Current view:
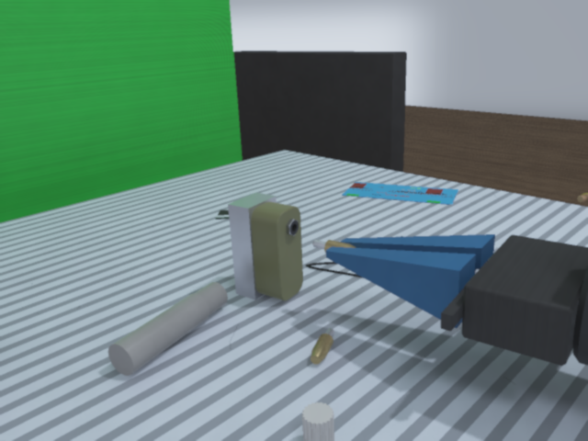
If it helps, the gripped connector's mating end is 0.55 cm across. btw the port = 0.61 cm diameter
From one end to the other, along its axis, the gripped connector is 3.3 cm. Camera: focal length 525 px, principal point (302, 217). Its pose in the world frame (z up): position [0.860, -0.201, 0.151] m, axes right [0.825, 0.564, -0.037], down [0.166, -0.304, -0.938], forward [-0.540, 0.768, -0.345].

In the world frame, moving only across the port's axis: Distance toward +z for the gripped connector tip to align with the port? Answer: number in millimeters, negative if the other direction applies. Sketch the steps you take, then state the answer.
Move toward the bottom of the picture ≈ -7.8 mm, along [0.00, -0.44, -0.90]
Move further from the camera ≈ 3.0 mm, along [0.00, 0.90, -0.44]
z: -7.8 × -0.9 + 3.0 × -0.44 = 5.7 mm
=> +5.7

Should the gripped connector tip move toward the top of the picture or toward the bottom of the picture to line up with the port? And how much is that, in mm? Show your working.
Tip at (314, 243), port at (294, 227)
Gap along the axis ≈ 21.2 mm
Pushed straight in, it lands at (289, 237)
Its miss has a component of 10.7 px toward the bottom of the picture
Scale that way ≈ 1.38 px/mm
Offset = 10.7 / 1.38 = 7.8 mm
=> up, 7.8 mm

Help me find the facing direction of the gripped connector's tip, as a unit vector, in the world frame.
[-1.00, -0.04, 0.02]

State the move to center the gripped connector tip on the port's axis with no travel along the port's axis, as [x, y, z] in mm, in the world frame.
[0.0, 6.1, 5.6]

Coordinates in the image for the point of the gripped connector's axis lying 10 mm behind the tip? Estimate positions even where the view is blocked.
(326, 246)

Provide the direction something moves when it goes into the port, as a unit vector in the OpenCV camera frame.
[-0.83, -0.17, 0.54]
